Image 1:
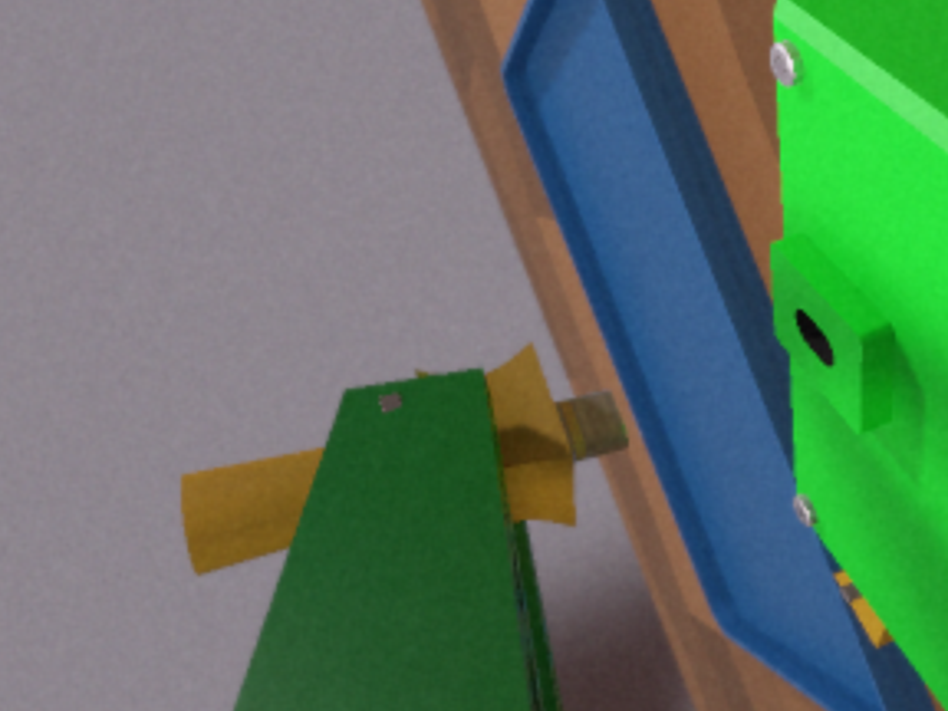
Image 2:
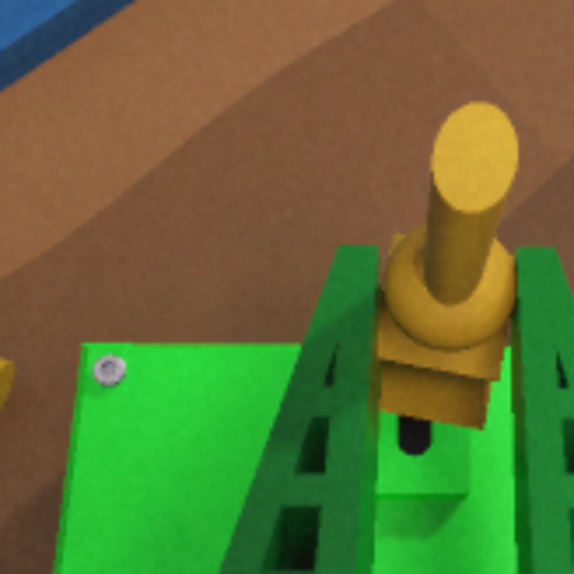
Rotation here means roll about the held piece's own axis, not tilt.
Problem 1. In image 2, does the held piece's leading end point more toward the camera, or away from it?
away

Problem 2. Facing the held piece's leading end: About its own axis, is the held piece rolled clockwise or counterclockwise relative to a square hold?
counterclockwise
